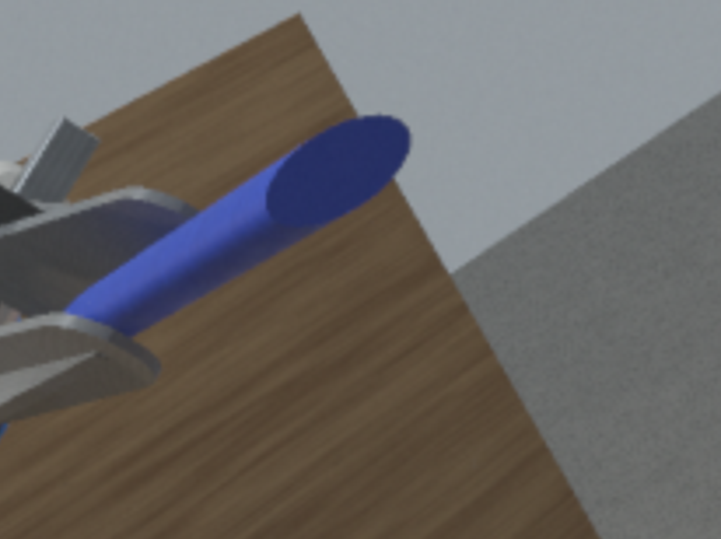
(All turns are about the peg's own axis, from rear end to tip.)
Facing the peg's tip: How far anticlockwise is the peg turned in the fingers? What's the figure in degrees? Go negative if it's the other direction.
-28

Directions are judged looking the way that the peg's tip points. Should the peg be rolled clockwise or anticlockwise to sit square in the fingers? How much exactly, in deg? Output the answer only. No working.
28 degrees clockwise
